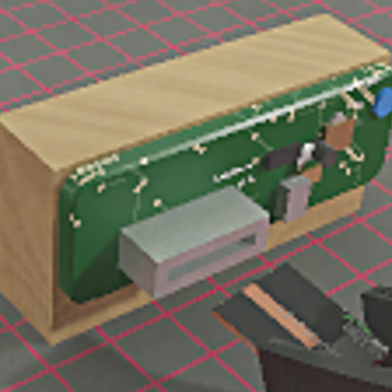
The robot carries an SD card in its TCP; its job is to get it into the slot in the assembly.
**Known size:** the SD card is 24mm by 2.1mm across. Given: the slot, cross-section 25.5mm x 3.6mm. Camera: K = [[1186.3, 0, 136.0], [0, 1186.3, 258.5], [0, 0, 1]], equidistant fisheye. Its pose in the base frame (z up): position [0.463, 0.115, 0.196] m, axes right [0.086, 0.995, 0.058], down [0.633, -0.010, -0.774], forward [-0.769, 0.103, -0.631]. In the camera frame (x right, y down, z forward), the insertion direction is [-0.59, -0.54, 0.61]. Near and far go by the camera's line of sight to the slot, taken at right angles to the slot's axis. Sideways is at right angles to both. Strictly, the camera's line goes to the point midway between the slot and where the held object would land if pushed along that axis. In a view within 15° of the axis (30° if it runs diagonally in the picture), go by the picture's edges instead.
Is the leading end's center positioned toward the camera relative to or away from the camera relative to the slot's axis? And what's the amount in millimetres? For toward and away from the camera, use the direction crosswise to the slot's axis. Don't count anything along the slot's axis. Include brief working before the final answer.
Leading end at (248, 287), slot at (213, 256)
Gap along the axis ≈ 12.5 mm
Pushed straight in, it lands at (213, 256)
Its miss has a component of 0.1 px toward the camera
Scale that way ≈ 2.51 px/mm
Offset = 0.1 / 2.51 = 0.0 mm
Answer: 0.0 mm
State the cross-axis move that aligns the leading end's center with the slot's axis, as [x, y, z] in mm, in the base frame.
[0.0, 0.0, -0.1]
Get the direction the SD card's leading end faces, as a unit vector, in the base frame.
[-0.77, -0.62, 0.14]
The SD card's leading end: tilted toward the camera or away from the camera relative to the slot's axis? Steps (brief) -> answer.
Leading end at (248, 287)
20 mm back along its center line: (315, 343)
If it were straight, that would be at (309, 339)
The difference has a component of 8.5 px away from the camera
At about 2.22 px/mm, that's 8.5 / 2.22 = 3.8 mm
Its back end leans asin(3.8 / 20) = 11° that way, so its leading end points toward the camera
Answer: toward
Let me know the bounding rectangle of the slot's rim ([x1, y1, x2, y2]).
[168, 232, 256, 282]
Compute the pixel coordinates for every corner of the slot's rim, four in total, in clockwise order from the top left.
(169, 270), (256, 232), (255, 244), (168, 282)
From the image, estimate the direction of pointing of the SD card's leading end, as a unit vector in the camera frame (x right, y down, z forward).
[-0.67, -0.59, 0.44]
